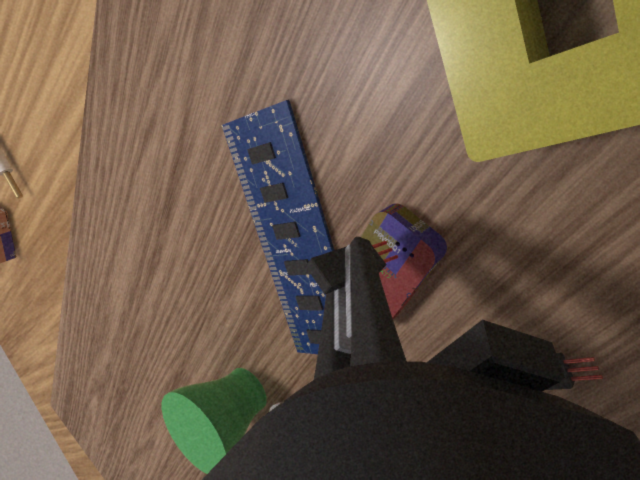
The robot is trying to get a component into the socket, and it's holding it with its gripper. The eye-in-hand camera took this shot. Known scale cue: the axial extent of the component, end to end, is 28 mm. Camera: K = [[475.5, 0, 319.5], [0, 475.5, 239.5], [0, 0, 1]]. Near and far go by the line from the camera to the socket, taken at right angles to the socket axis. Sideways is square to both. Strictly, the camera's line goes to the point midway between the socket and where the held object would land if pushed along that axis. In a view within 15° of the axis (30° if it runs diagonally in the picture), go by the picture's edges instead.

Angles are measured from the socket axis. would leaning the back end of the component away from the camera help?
no
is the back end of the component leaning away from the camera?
yes
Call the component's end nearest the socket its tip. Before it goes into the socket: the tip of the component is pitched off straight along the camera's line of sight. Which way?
Toward the lens
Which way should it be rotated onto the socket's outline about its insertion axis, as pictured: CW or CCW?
CCW
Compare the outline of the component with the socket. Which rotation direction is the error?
Clockwise
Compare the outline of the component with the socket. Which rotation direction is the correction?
Counterclockwise
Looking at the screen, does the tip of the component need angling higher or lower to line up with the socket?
Higher
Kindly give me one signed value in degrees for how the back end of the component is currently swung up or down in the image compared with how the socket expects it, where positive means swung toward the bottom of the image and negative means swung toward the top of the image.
-11°
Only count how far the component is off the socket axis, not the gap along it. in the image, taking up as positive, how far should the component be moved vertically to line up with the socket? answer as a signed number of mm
-2.3 mm
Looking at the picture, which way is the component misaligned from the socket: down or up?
Up
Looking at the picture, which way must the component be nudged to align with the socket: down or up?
Down
